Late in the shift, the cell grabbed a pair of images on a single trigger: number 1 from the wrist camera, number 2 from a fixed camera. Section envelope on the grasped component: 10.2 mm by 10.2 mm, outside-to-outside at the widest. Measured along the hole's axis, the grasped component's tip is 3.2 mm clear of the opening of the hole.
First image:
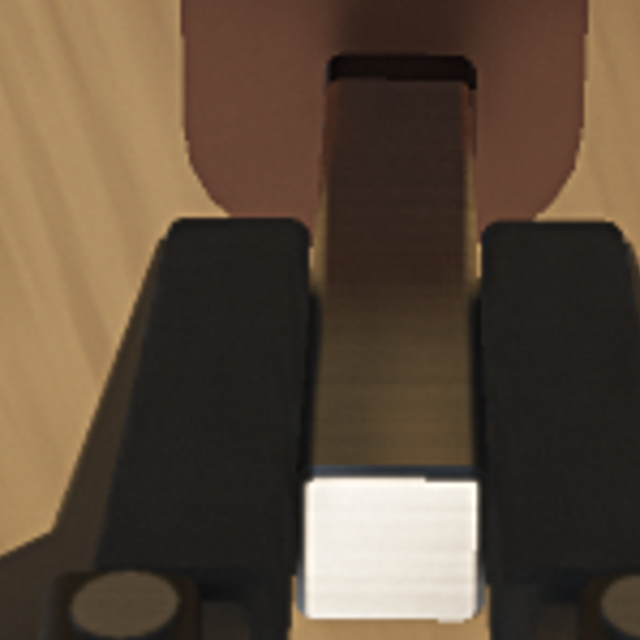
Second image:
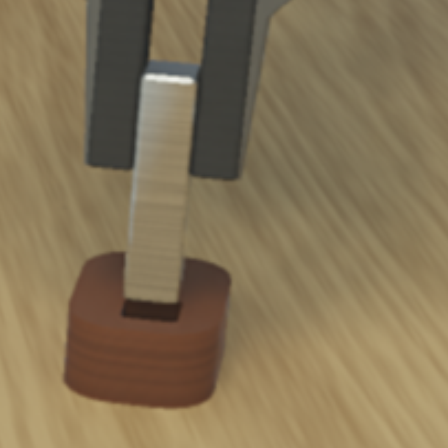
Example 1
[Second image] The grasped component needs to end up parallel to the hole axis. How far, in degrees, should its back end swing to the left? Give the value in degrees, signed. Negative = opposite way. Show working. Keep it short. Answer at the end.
Tip at (152, 293)
30 mm back along its center line: (165, 141)
If it were straight, that would be at (165, 141)
The difference has a component of 0.0 px to the right
At about 5.5 px/mm, that's 0.0 / 5.5 = 0.0 mm
Its back end leans asin(0.0 / 30) = 0° that way
So: 0
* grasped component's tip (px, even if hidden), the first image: (397, 139)
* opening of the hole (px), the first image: (399, 120)
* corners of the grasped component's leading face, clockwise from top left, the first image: (334, 82), (462, 84), (459, 195), (333, 194)
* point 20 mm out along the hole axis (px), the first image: (397, 275)
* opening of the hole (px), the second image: (151, 309)
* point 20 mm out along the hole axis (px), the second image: (160, 209)
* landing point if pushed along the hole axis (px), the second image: (151, 308)
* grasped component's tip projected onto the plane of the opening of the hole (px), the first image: (397, 117)
